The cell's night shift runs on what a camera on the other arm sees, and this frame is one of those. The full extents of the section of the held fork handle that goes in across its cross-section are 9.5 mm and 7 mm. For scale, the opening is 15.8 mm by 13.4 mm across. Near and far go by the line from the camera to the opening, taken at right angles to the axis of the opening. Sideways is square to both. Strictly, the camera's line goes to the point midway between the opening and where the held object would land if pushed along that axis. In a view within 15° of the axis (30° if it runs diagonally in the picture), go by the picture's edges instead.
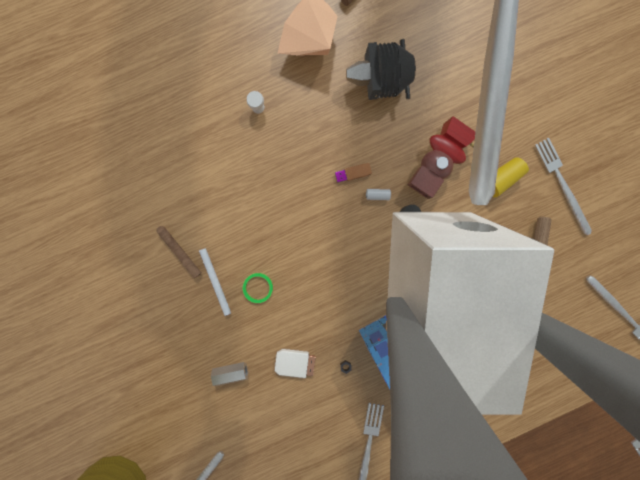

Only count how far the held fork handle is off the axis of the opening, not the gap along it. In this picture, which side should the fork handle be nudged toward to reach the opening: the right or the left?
It should be nudged toward the left.
